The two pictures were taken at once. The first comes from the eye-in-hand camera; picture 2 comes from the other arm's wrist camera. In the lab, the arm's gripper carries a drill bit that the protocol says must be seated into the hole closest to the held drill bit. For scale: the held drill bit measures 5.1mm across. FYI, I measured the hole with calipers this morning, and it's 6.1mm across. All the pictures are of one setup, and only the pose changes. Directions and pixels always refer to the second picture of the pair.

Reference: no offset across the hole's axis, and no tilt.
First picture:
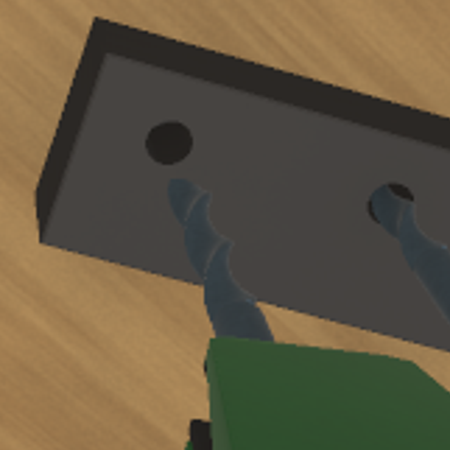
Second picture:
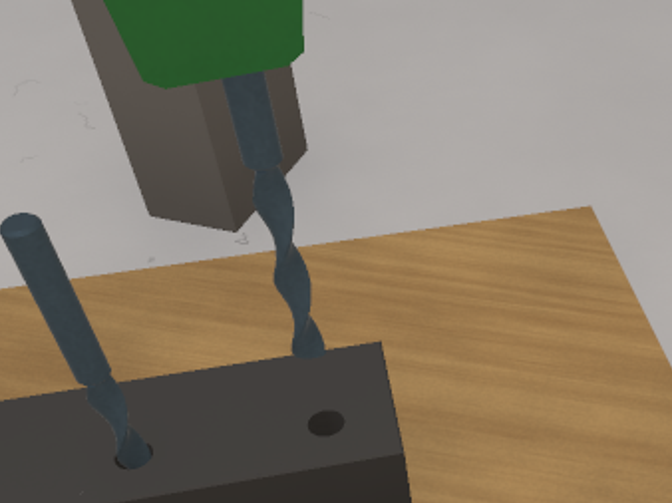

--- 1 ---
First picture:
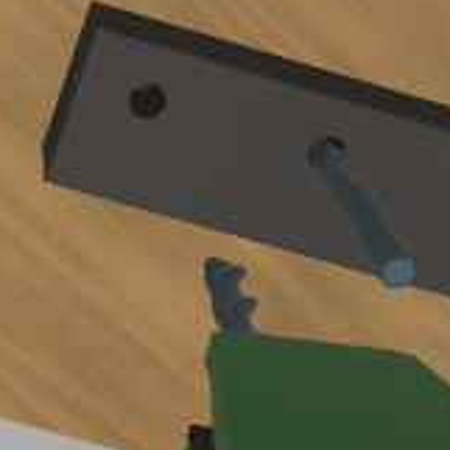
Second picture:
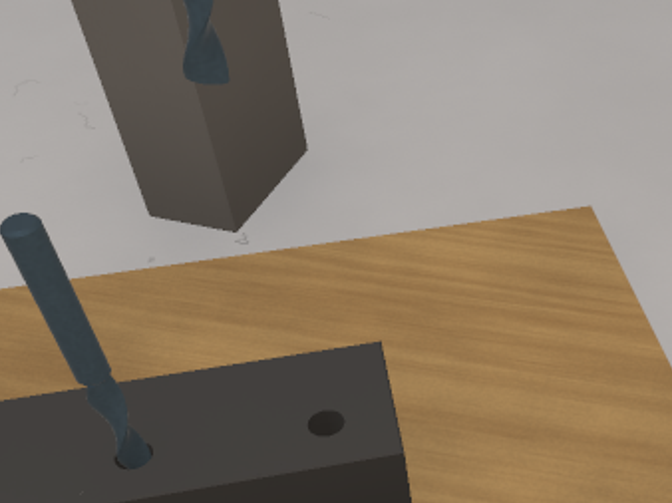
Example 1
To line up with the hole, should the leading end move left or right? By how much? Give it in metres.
0.0041 m right
